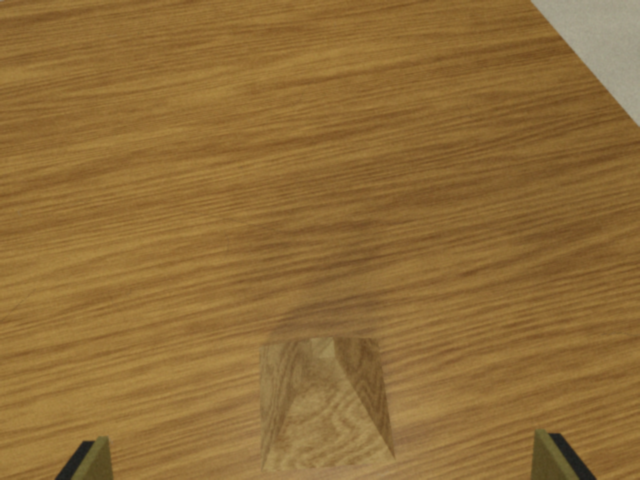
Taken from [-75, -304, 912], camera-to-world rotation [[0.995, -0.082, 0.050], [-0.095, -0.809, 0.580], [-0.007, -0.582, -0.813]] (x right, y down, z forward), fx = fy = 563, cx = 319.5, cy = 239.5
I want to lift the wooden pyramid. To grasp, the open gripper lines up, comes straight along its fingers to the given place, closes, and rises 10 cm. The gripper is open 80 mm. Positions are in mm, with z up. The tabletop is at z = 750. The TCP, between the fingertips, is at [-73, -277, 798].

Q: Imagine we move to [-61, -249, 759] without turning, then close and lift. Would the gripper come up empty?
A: No

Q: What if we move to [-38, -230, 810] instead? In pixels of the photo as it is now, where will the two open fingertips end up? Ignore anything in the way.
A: [277, 227] and [631, 221]
